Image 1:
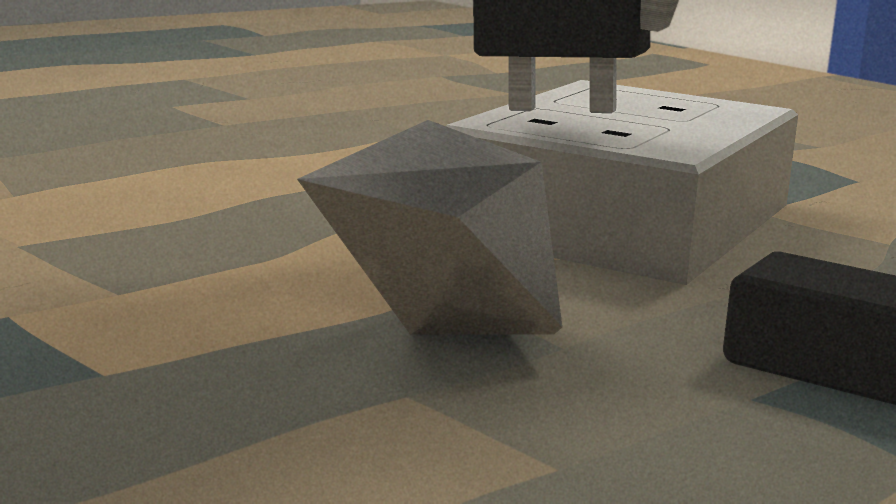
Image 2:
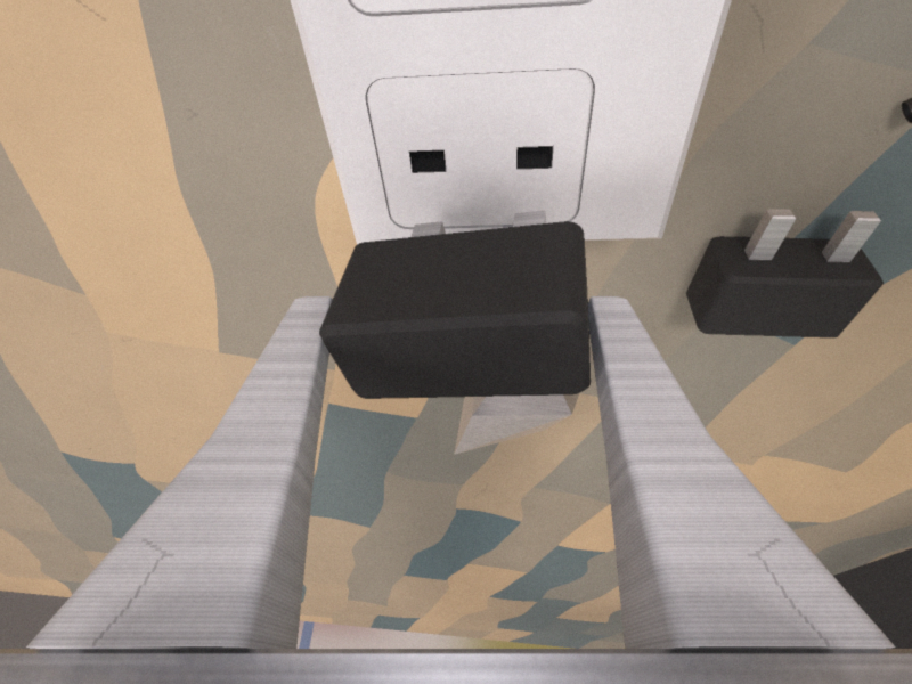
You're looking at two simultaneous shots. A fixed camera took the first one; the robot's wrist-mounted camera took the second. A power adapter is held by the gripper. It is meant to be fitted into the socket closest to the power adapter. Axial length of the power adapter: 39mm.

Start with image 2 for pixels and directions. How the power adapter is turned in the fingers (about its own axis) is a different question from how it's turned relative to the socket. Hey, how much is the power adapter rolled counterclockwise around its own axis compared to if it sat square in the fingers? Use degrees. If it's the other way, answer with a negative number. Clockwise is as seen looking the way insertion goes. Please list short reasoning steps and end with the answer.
Across its leading end, its midline runs from (417, 230) to (546, 216)
Square in the fingers, that would run from (415, 218) to (545, 229)
So it's rolled about 13° counterclockwise
=> 13
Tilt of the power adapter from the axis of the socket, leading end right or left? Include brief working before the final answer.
Leading end at (479, 223)
30 mm back along its center line: (461, 324)
If it were straight, that would be at (477, 328)
The difference has a component of 16.0 px left
At about 5.6 px/mm, that's 16.0 / 5.6 = 2.9 mm
Its tail end leans asin(2.9 / 30) = 6° that way, so its leading end points right
=> Right
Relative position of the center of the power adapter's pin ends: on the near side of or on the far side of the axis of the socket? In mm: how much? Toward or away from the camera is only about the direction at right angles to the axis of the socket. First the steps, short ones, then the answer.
Image 2: leading end at (479, 223), socket at (480, 159)
Image 1: leading end at (562, 111), socket at (579, 127)
Let g be the gap along the axis, d the offset away from image 2's camera, and s the offset to the right in image 2
s ≈ 0.1 mm
In image 2 it looks 13.0 mm out along the axis: 0.51 g + 0.86 d = 13.0
In image 1 it looks 3.9 mm out along the axis: 0.98 g - 0.18 d - 0.09 s = 3.9
Solving: g = 6.1 mm, d = 11.5 mm
=> 11.5 mm to the far side
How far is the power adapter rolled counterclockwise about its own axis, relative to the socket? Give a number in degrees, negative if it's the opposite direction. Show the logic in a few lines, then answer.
Across its leading end, its midline runs from (417, 230) to (546, 216)
Matched to the socket, that would run from (415, 221) to (546, 225)
So it's rolled about 9° counterclockwise
=> 9
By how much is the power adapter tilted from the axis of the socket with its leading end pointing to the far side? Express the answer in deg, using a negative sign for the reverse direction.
1
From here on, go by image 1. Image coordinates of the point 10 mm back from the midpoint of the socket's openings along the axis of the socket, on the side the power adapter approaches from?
(581, 91)
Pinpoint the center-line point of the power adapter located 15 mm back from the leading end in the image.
(562, 54)
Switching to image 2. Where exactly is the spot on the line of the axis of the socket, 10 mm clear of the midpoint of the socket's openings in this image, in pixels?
(480, 187)
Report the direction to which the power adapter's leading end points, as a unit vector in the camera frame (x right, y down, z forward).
[0.13, -0.75, 0.65]
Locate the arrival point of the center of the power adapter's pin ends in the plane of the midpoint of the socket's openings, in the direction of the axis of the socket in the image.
(480, 206)
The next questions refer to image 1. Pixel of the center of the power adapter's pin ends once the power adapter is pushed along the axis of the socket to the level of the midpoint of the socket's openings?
(560, 134)
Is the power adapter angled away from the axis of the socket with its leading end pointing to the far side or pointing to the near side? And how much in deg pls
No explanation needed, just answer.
4° to the near side
